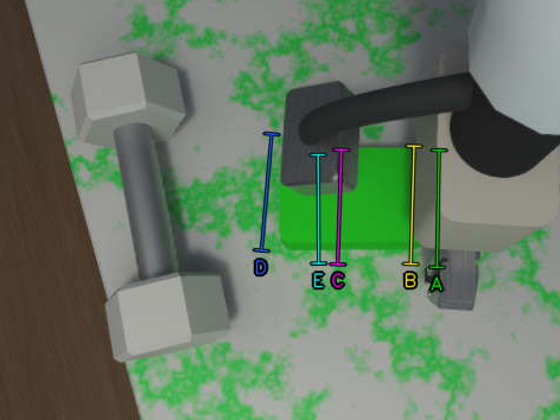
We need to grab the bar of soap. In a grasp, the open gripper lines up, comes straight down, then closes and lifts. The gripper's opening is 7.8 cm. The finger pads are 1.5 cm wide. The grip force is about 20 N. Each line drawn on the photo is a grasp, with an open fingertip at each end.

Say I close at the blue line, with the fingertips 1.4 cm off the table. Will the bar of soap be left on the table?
Yes
